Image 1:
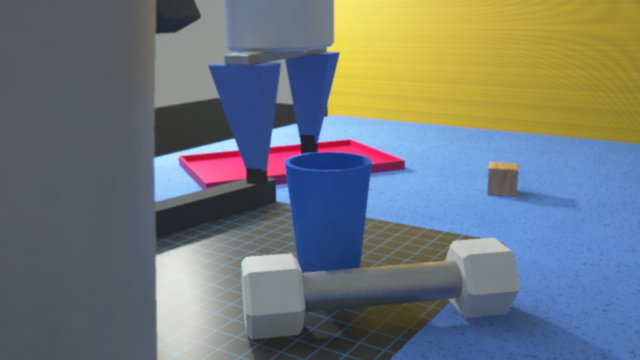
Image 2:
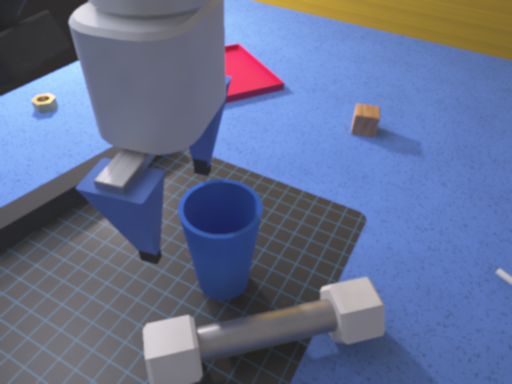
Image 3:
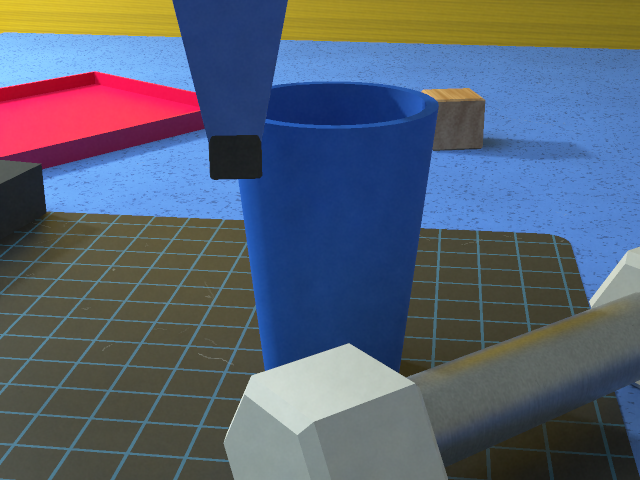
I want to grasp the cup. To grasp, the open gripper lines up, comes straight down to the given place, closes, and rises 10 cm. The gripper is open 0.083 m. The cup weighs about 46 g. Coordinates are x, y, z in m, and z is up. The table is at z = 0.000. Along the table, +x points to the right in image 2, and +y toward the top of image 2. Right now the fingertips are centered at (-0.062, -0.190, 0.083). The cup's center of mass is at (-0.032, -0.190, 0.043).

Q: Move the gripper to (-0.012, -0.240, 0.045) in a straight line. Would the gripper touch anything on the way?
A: Yes.
